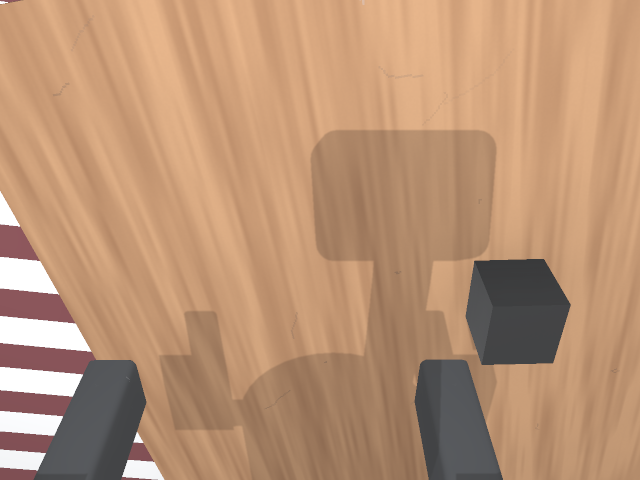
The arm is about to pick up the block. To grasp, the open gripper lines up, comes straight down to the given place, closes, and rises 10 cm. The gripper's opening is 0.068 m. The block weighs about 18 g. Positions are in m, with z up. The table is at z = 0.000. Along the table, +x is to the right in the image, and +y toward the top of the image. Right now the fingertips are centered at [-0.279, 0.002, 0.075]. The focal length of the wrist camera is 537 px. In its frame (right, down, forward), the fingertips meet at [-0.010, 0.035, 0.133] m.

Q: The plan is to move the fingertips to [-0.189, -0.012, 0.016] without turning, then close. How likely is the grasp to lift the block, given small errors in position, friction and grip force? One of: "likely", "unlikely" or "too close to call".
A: too close to call

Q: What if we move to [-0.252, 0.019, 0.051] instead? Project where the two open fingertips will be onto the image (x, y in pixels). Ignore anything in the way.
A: [254, 268] and [508, 267]

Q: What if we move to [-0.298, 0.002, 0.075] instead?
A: [66, 380] and [340, 380]
